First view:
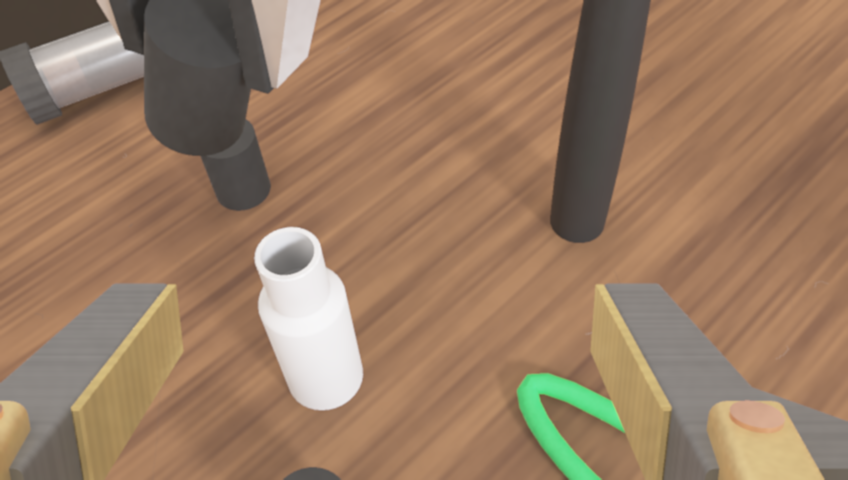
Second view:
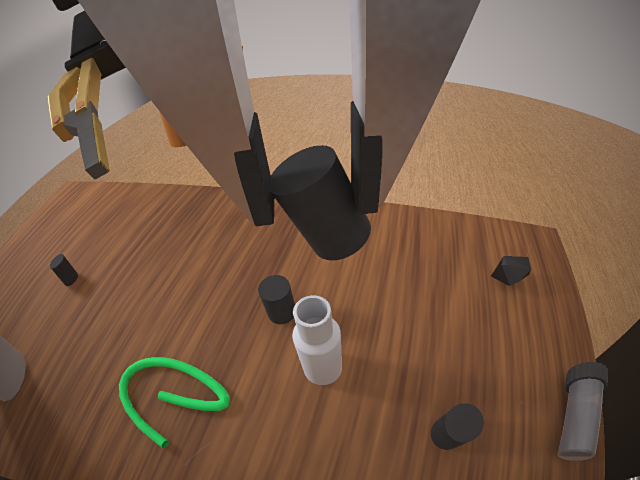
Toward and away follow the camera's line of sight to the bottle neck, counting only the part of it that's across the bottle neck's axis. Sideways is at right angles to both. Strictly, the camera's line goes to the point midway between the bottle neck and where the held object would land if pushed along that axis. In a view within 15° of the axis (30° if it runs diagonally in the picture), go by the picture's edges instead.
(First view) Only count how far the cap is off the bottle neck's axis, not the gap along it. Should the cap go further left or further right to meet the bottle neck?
right
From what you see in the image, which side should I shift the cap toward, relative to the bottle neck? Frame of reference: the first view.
The right
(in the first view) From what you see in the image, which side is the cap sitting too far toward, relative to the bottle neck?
The left
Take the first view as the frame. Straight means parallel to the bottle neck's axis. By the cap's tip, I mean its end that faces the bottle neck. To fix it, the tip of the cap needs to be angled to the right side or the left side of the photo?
It needs to be angled to the right side.
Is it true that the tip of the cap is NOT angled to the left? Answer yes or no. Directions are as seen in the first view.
no
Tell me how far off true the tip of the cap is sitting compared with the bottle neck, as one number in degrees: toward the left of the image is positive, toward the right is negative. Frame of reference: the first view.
15.3°
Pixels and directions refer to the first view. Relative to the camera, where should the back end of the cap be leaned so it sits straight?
Away from the camera
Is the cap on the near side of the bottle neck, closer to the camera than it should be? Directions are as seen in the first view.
No
